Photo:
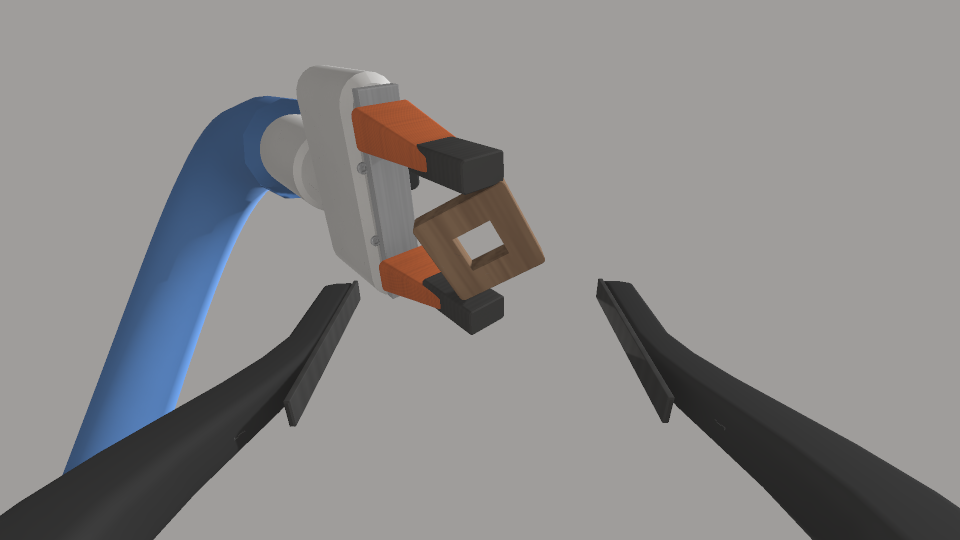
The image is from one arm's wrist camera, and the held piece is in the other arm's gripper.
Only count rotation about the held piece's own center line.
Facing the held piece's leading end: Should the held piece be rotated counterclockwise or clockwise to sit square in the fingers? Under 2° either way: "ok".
Clockwise

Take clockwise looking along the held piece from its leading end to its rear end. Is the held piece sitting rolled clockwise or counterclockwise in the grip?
Counterclockwise
